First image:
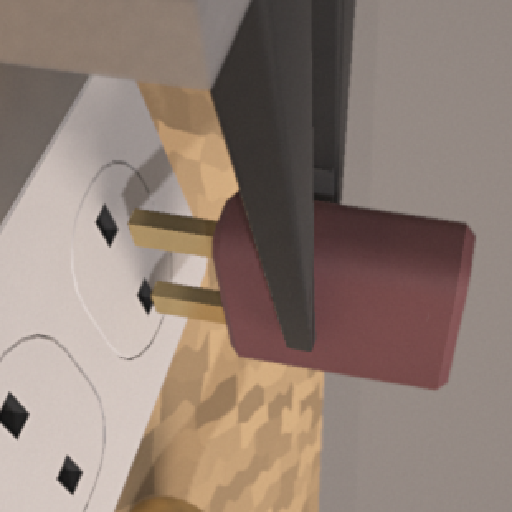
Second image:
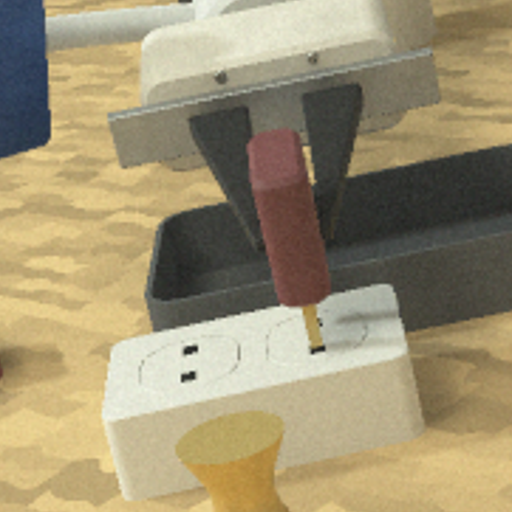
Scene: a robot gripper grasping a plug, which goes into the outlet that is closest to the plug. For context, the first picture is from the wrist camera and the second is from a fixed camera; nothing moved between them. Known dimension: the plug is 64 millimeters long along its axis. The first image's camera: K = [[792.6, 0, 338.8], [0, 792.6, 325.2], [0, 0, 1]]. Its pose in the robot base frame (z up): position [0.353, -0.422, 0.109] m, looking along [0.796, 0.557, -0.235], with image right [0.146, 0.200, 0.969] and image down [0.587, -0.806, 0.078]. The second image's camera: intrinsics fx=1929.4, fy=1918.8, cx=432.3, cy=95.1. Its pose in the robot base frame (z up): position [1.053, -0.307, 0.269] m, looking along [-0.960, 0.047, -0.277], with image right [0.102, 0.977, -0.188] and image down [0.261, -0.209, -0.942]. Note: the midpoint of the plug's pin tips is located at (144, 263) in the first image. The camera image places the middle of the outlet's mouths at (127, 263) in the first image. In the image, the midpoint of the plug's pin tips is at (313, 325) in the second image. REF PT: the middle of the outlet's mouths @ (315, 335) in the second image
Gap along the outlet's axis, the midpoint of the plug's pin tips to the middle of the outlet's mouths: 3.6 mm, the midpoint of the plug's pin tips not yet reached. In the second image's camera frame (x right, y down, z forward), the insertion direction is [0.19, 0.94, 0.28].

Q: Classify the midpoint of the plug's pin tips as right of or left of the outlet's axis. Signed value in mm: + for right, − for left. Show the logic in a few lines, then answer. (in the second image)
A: Leading end at (313, 325), outlet at (315, 335)
Gap along the axis ≈ 3.6 mm
Pushed straight in, it lands at (316, 335)
Its miss has a component of 0.7 px right
Scale that way ≈ 3.08 px/mm
Offset = 0.7 / 3.08 = 0.2 mm
Answer: 0.2

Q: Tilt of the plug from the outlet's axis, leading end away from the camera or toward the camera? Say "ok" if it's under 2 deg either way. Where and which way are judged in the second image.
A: Away
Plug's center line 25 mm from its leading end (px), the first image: (265, 282)
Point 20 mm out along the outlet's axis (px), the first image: (220, 269)
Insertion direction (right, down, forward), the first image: [-0.97, -0.08, 0.24]
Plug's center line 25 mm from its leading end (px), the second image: (298, 259)
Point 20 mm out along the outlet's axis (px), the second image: (302, 279)
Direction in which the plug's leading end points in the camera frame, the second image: [0.17, 0.89, 0.42]
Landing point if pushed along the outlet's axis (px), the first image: (128, 262)

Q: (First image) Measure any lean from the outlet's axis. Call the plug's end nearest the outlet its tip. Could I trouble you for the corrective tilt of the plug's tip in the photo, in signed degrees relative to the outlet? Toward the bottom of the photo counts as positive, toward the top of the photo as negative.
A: +5°

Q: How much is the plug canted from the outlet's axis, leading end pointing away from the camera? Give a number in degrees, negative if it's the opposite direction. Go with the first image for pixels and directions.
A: -7

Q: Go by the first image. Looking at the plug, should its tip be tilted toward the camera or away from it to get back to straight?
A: away
